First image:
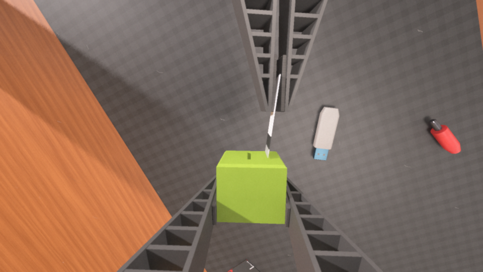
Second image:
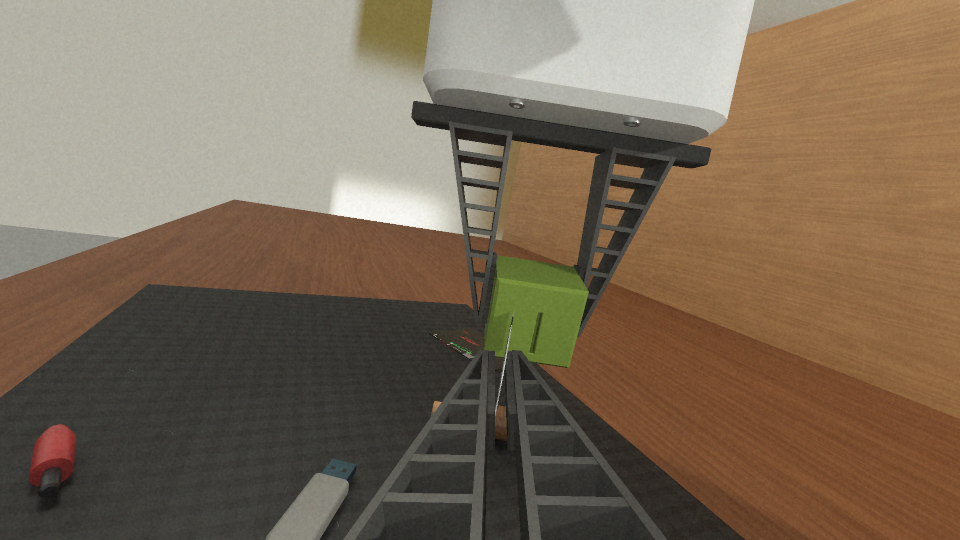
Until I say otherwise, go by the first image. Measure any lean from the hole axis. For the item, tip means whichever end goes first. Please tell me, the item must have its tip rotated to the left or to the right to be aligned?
To the right.

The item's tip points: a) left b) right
a

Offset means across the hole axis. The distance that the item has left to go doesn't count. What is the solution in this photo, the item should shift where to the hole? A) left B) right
A

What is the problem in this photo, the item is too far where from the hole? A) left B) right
B

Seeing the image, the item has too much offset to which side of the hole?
The right
